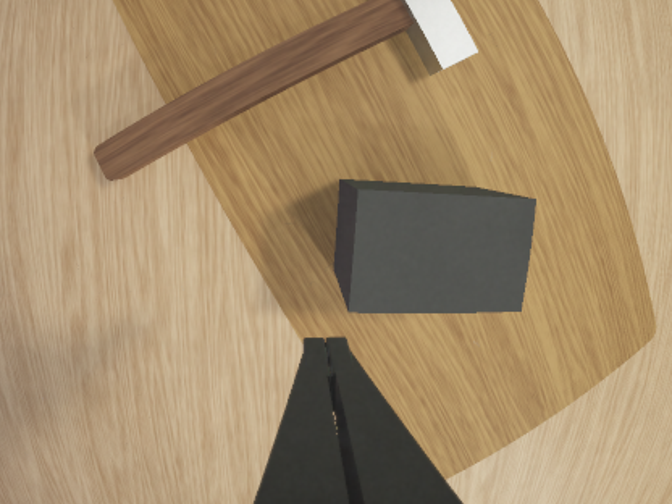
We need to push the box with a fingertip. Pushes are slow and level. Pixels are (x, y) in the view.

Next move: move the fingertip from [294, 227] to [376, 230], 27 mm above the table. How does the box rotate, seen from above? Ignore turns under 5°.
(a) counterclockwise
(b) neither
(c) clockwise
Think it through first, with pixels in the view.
In the view, it goes mostly right.
The center of mass is at [424, 239]. Projected to the push's height, it's at [417, 234].
The push's line passes through the center of mass.
Pushing right, through the center of mass, slides it with almost no turn.
Answer: b
